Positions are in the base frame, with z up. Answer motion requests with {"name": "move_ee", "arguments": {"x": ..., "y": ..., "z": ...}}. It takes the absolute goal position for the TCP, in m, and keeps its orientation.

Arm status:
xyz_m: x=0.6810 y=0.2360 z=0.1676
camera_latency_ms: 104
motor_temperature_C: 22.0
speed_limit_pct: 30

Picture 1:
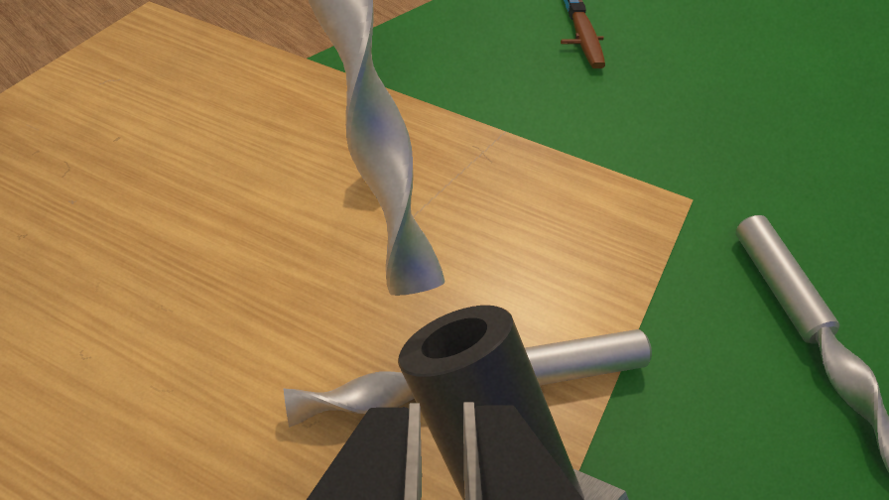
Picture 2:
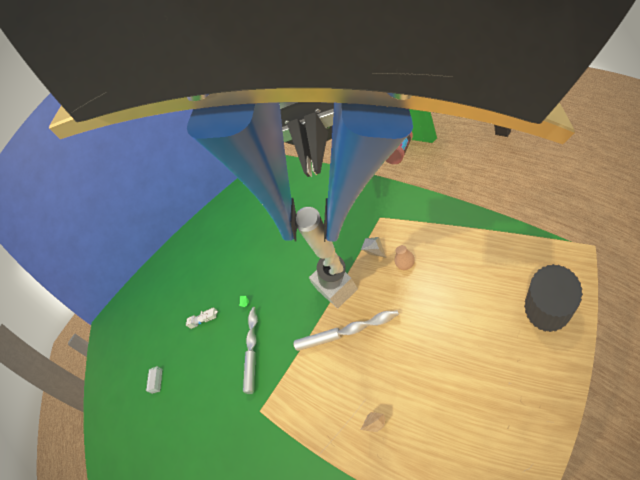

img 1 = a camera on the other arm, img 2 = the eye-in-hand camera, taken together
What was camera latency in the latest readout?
104 ms
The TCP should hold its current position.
{"name": "move_ee", "arguments": {"x": 0.6810, "y": 0.2360, "z": 0.1676}}
